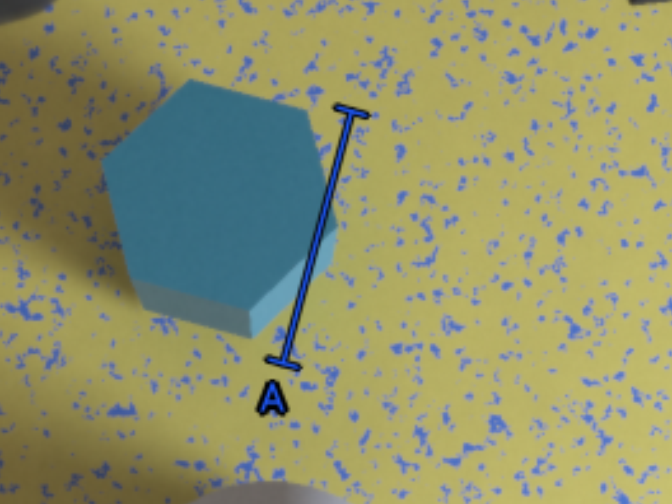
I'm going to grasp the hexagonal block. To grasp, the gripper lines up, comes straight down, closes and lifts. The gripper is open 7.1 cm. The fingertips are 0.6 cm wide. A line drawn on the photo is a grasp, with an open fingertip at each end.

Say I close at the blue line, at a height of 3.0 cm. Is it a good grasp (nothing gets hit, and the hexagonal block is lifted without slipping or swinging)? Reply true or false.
false
